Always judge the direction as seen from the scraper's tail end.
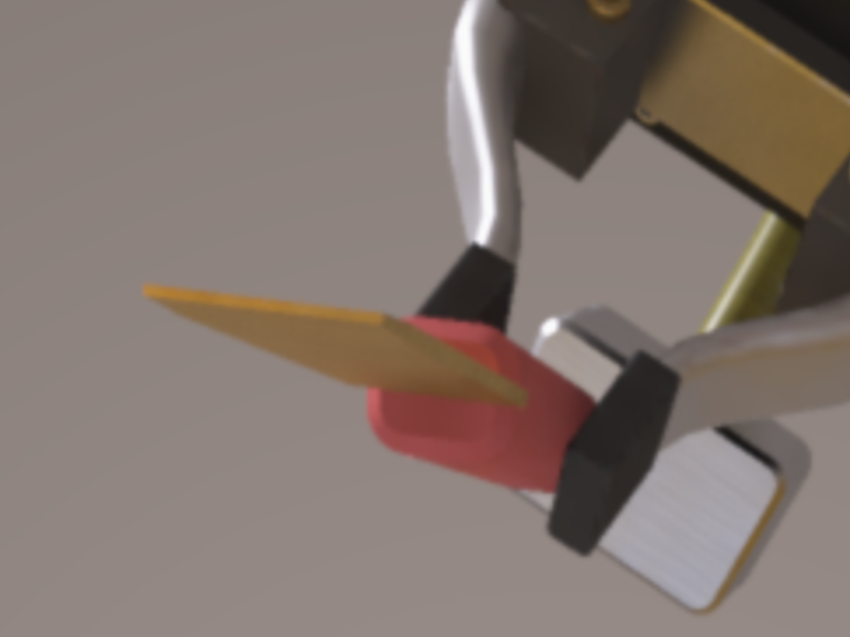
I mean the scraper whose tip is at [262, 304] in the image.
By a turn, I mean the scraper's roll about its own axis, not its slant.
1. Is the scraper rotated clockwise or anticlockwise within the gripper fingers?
clockwise
